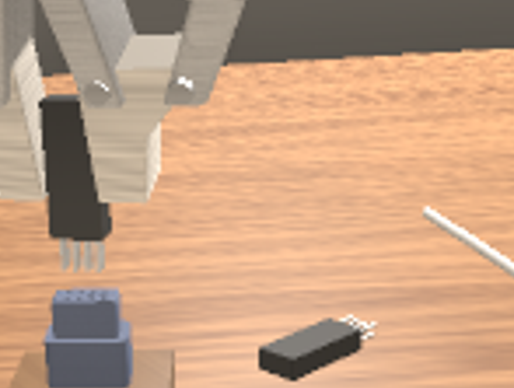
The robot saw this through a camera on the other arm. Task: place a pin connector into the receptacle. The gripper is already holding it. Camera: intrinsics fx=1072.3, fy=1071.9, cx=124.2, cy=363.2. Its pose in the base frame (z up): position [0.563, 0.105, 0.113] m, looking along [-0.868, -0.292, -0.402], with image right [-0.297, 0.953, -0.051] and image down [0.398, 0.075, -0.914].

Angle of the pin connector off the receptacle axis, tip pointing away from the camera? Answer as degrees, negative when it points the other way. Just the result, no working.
0

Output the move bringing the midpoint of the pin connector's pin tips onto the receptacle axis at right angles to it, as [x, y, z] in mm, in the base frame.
[0.0, 0.0, 0.0]

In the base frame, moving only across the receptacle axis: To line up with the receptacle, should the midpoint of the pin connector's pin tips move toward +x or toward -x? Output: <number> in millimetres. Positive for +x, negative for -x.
0

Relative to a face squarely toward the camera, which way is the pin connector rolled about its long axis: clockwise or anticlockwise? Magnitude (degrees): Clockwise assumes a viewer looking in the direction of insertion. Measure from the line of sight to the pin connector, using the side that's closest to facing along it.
Unclear from this view: probably between 41° clockwise and 1° clockwise. I'd look again from closer, or from another side.

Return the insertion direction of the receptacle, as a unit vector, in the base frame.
[0.00, 0.00, -1.00]

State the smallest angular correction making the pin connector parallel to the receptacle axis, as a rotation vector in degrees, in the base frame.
[0, 0, 0]

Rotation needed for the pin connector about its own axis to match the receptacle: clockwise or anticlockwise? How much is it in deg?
Hard to tell from this view: probably between 19° clockwise and 22° anticlockwise. A closer look or another angle would help.

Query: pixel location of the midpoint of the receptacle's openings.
(85, 295)

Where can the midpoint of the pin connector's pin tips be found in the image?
(83, 269)

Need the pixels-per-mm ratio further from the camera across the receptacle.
1.6

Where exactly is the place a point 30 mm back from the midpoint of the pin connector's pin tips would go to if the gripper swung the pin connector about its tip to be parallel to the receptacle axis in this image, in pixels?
(73, 122)

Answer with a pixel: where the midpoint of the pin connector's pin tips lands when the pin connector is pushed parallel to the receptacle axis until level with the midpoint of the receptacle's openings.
(85, 295)
